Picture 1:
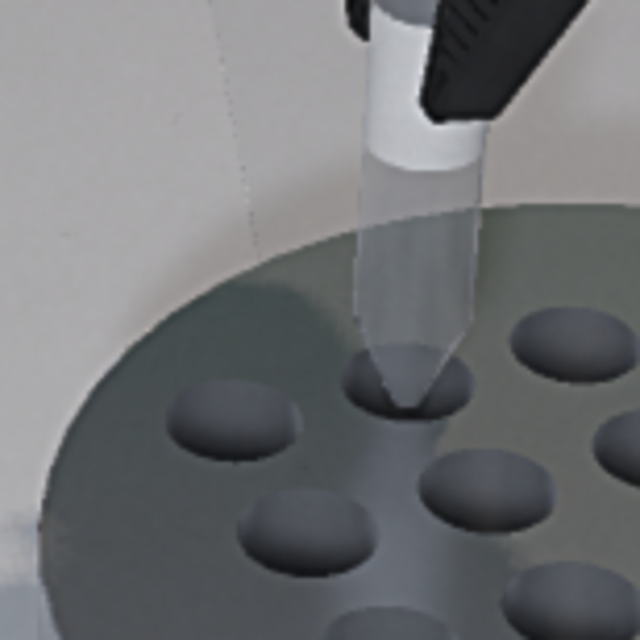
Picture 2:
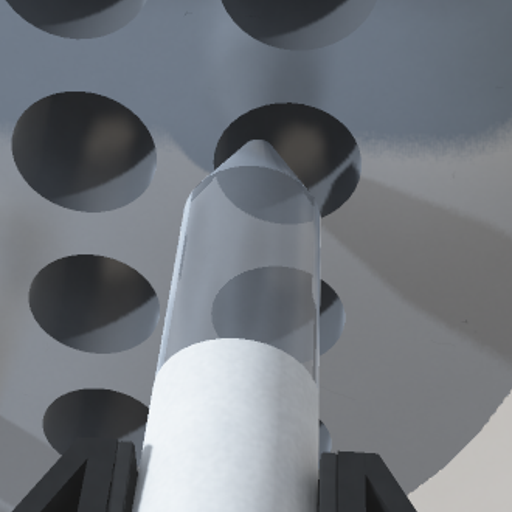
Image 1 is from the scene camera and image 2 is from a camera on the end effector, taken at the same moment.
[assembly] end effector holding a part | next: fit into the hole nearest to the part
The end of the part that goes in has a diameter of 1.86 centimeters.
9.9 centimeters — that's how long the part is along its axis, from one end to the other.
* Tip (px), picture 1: [406, 398]
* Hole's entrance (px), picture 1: [407, 381]
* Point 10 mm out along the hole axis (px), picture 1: [411, 330]
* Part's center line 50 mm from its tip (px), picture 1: [425, 132]
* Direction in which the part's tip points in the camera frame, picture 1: [-0.07, 0.80, 0.60]
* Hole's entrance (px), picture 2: [287, 165]
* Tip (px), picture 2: [258, 152]
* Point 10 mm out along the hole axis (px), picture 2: [284, 206]
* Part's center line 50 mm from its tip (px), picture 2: [235, 404]
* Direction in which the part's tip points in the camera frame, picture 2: [0.08, -0.59, 0.80]
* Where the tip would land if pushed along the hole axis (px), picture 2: [258, 151]
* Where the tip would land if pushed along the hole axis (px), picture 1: [406, 399]

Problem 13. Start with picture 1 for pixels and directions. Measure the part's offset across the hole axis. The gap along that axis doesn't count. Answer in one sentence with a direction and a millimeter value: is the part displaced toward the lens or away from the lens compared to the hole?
It is displaced 5 mm toward the lens.

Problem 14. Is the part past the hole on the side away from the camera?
No

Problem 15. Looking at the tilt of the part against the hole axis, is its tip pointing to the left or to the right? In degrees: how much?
0°

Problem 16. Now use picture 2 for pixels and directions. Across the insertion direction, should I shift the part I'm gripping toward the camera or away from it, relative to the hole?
I should shift it away from the camera.
